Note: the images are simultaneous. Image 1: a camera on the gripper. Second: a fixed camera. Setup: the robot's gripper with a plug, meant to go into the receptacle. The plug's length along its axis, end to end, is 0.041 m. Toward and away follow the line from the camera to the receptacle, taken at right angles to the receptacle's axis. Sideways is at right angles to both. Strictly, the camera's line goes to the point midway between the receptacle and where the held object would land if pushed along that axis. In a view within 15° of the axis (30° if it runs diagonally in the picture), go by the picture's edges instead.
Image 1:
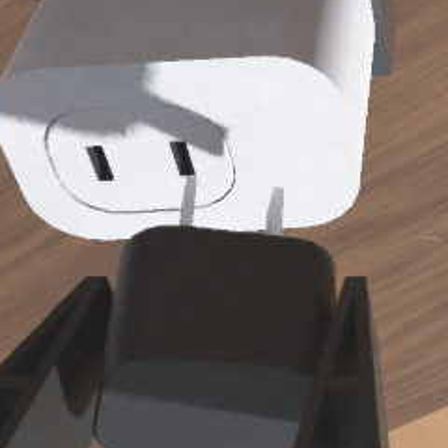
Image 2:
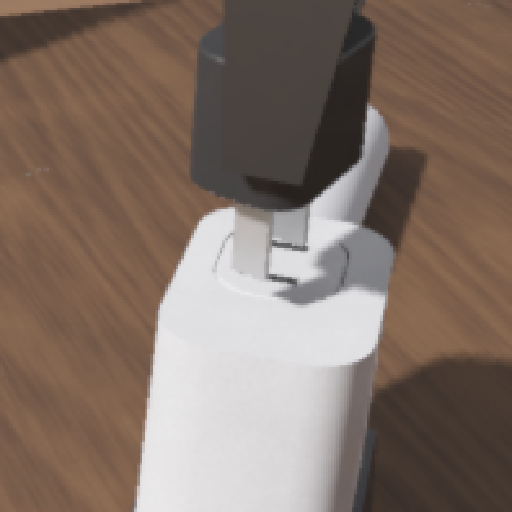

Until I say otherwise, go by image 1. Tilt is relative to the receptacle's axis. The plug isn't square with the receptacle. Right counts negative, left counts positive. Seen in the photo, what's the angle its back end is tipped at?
-6°
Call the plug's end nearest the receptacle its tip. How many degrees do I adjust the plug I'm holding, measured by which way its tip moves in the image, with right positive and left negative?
6°
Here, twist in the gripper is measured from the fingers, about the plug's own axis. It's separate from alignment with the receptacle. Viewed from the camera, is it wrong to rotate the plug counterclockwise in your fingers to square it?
No
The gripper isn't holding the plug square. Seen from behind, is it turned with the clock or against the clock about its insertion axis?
It's turned with the clock.
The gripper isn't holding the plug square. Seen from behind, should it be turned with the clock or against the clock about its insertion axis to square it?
It should be turned against the clock.
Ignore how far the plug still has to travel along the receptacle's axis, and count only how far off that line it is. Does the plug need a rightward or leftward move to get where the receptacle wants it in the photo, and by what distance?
Leftward, 14.3 mm
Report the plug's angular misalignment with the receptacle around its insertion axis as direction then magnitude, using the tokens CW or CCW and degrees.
CW 21
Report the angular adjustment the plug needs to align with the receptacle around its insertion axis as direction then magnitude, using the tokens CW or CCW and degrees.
CCW 21
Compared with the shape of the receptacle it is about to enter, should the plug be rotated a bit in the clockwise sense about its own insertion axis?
No
